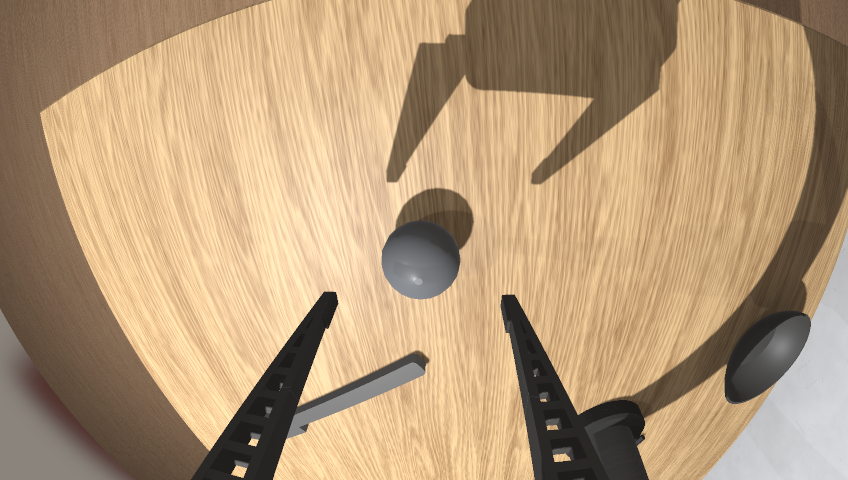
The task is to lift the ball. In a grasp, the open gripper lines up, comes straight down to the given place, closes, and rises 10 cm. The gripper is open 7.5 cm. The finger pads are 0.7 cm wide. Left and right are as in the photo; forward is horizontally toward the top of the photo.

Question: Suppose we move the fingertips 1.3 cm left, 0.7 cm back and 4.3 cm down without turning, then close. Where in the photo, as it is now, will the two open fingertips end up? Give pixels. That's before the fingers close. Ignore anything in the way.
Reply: (335, 262) and (466, 264)

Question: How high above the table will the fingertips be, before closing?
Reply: 2.9 cm

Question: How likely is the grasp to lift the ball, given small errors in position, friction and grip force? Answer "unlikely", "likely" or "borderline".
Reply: borderline

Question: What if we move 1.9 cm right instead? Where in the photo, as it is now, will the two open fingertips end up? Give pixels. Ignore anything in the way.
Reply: (376, 299) and (540, 300)

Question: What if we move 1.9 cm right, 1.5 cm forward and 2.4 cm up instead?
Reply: (364, 305) and (560, 306)

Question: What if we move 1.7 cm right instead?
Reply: (372, 299) and (536, 300)

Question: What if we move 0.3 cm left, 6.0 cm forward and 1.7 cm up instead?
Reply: (299, 186) and (516, 186)

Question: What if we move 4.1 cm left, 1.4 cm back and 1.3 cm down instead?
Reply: (274, 299) and (412, 305)

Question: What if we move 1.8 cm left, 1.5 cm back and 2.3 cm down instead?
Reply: (319, 292) and (457, 295)

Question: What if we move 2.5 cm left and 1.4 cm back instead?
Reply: (294, 317) and (445, 323)

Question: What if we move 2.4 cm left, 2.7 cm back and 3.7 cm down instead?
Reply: (319, 295) and (445, 299)
